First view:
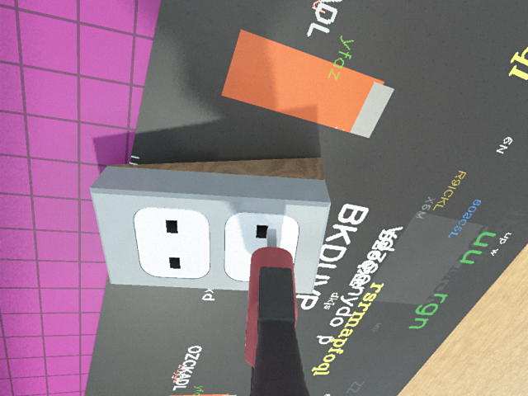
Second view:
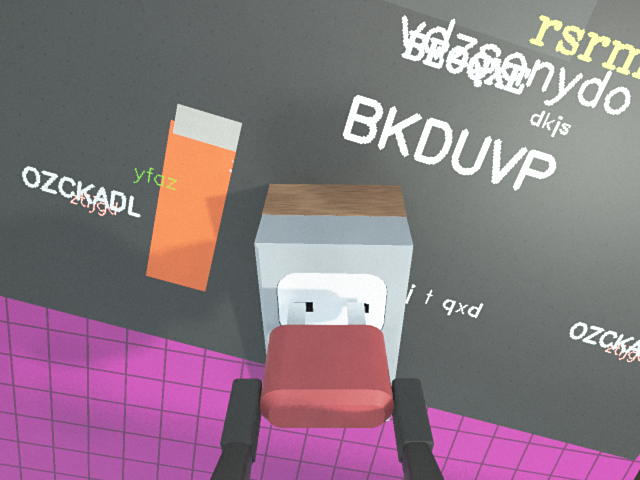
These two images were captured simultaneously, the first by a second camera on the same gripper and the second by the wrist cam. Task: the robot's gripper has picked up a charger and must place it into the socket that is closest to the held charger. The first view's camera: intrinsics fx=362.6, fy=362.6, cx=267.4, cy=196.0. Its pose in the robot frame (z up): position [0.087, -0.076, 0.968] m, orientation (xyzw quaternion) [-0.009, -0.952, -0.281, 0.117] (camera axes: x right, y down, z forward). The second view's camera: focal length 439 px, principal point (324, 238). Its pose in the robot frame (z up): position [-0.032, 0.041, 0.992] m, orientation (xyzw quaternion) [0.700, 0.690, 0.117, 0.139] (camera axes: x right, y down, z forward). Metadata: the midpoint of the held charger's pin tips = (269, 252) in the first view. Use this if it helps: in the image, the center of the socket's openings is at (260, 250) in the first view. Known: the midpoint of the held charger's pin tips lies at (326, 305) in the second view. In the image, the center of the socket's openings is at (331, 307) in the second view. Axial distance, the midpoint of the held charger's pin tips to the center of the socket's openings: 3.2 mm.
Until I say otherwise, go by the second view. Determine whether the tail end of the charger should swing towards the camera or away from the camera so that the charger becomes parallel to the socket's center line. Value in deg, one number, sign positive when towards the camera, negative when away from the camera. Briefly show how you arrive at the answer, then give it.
Tip at (326, 305)
30 mm back along its center line: (326, 368)
If it were straight, that would be at (323, 368)
The difference has a component of 0.1 px away from the camera
At about 2.05 px/mm, that's 0.1 / 2.05 = 0.0 mm
Its tail end leans asin(0.0 / 30) = 0° that way
Answer: 0

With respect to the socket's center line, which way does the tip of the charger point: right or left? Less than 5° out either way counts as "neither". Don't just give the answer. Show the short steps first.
Tip at (326, 305)
30 mm back along its center line: (326, 368)
If it were straight, that would be at (323, 368)
The difference has a component of 2.7 px right
At about 3.08 px/mm, that's 2.7 / 3.08 = 0.9 mm
Its tail end leans asin(0.9 / 30) = 2° that way, so its tip points left
Answer: neither

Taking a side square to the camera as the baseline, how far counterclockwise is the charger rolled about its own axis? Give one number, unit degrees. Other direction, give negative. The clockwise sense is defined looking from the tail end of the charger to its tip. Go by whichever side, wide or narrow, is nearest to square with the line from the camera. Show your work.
Across its tip, its midline runs from (289, 305) to (363, 305)
Square to the camera, that would run from (289, 305) to (363, 305)
So it's rolled about 0°
Answer: 0

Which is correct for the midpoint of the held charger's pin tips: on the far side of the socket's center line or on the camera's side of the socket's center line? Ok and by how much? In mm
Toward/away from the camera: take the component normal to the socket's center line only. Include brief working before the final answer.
The second view: tip at (326, 305), socket at (331, 307)
The first view: tip at (269, 252), socket at (260, 250)
Let g be the gap along the axis, d the offset away from the second view's camera, and s the offset to the right in the second view
s ≈ -2.0 mm
In the second view it looks -0.8 mm out along the axis: 0.68 g + 0.73 d + 0.01 s = -0.8
In the first view it looks 4.1 mm across the axis (right is positive): -1.0 d - 0.07 s = 4.1
Solving: g = 3.1 mm, d = -4.0 mm
Answer: Camera's side, 4.0 mm

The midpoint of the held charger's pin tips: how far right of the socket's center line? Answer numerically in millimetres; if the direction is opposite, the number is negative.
-2.0

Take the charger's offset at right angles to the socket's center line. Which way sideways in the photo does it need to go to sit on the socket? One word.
right

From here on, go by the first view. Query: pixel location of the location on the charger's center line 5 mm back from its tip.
(269, 259)

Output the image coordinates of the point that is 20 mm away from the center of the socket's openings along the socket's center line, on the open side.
(259, 281)

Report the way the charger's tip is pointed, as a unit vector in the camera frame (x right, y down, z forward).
[0.00, -0.56, 0.83]

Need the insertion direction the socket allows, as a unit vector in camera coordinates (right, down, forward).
[0.00, -0.53, 0.85]

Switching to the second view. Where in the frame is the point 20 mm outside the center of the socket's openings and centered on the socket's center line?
(330, 346)

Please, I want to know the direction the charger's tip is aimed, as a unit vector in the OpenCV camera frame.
[0.00, -0.56, 0.83]

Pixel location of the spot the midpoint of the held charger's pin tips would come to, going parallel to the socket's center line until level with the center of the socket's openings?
(326, 299)

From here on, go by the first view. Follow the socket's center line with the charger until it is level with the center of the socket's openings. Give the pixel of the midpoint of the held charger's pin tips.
(269, 247)
